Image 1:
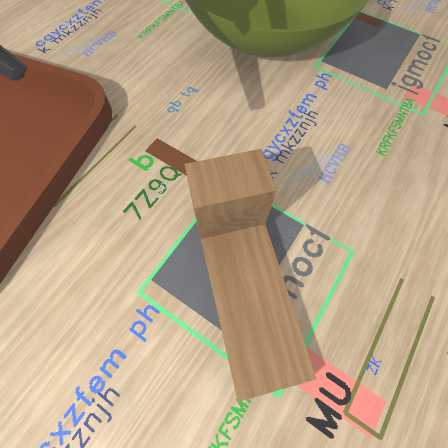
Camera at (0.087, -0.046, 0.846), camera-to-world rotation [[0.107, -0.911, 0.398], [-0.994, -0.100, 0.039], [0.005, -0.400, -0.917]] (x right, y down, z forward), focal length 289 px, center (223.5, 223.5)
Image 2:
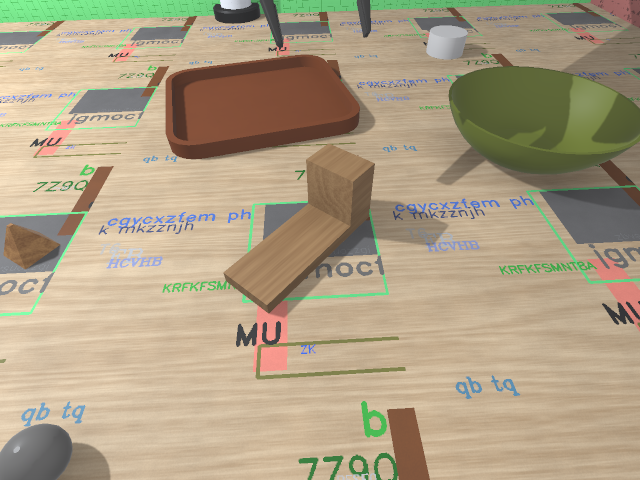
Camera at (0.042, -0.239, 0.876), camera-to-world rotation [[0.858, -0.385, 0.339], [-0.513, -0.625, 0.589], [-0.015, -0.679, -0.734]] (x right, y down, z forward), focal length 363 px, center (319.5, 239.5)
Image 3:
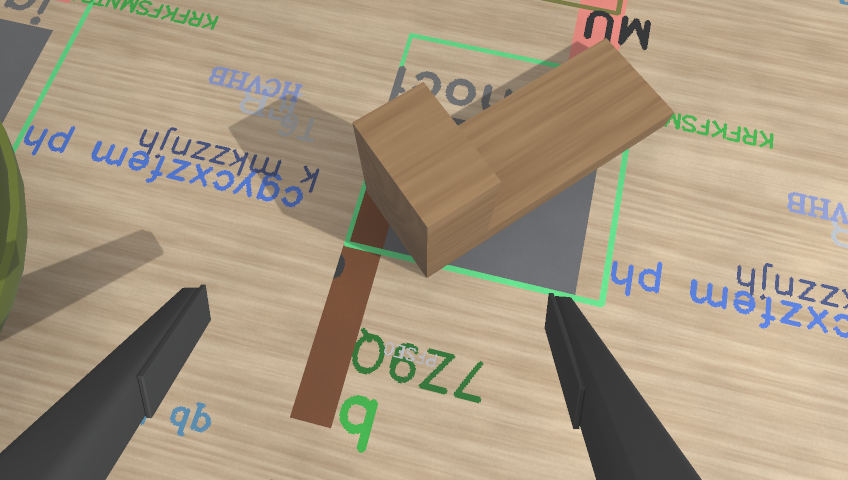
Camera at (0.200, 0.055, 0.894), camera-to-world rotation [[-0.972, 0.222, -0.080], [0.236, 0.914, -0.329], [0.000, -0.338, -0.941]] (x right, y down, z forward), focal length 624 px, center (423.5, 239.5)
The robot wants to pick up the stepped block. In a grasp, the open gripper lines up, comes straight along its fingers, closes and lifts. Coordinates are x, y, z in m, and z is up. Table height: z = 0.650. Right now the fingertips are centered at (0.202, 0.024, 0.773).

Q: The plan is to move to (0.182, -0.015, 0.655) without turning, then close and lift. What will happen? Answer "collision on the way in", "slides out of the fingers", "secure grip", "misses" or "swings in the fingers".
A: slides out of the fingers

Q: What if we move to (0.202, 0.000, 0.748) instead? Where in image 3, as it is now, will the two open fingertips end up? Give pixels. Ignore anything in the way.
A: (230, 234) and (497, 241)

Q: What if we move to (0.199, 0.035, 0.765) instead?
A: (245, 356) and (571, 364)

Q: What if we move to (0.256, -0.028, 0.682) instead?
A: (122, 261) and (309, 265)

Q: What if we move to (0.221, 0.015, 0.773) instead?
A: (108, 278) and (441, 286)

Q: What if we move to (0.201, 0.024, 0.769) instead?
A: (219, 306) and (546, 314)

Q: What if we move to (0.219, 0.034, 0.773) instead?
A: (128, 369) and (478, 378)

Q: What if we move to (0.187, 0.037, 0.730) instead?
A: (327, 376) and (586, 382)

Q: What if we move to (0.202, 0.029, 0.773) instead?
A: (211, 325) and (553, 333)
